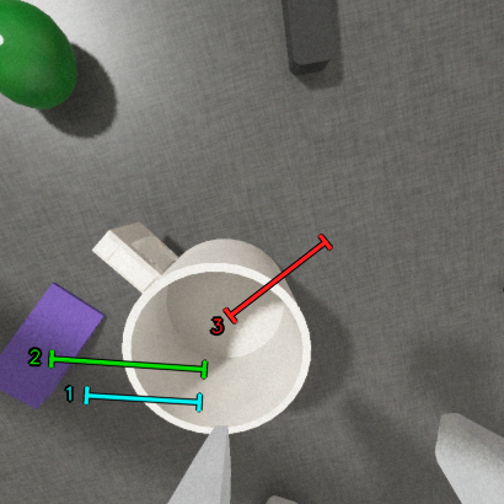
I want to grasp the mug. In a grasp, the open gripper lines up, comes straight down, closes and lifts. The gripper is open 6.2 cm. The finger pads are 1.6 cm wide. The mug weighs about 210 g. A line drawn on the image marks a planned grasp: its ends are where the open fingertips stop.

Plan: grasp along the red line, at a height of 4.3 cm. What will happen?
It's held firmly, and lifts cleanly.
